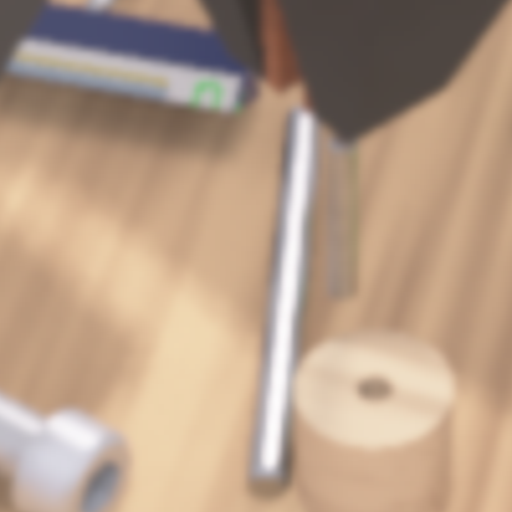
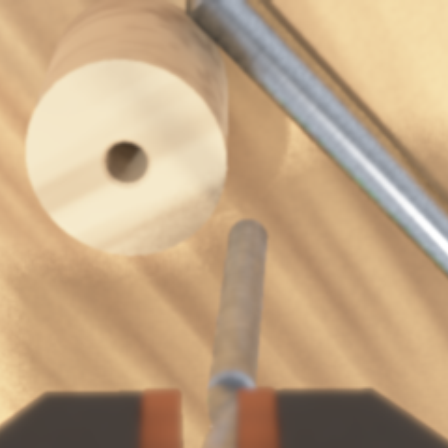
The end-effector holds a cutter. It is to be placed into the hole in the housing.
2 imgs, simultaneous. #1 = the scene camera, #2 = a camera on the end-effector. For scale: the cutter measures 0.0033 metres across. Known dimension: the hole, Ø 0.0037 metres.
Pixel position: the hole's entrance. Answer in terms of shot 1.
(373, 387)
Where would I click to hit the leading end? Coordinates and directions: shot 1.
(342, 291)
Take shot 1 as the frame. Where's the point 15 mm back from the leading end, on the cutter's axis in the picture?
(343, 194)
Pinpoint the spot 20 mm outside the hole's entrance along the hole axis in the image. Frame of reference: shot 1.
(372, 250)
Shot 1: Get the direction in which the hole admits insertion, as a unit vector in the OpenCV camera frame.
[-0.01, 0.78, 0.62]
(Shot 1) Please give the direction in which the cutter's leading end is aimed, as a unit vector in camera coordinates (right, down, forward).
[-0.03, 0.75, 0.66]
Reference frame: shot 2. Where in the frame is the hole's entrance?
(126, 164)
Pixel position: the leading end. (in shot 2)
(248, 235)
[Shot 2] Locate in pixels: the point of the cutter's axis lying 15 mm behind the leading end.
(238, 329)
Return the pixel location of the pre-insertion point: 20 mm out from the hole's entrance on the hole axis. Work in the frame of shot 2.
(104, 288)
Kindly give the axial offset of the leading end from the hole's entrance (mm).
3.5 mm
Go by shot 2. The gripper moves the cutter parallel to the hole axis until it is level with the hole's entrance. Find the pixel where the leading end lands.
(248, 215)
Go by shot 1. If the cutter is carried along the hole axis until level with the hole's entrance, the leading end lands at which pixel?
(343, 314)
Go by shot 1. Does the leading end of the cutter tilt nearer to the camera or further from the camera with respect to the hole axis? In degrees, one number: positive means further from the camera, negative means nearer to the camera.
3
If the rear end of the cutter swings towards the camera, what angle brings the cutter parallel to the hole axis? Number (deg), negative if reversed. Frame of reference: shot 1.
-3
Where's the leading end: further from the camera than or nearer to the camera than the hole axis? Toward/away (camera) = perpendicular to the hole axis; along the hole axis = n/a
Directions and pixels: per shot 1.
Further
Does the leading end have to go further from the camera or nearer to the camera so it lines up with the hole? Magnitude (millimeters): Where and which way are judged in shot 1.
Nearer, 10.9 mm
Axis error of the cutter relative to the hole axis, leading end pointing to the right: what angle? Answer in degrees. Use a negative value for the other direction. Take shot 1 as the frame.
-1
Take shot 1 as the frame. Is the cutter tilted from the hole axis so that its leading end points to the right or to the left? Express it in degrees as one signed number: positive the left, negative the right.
1
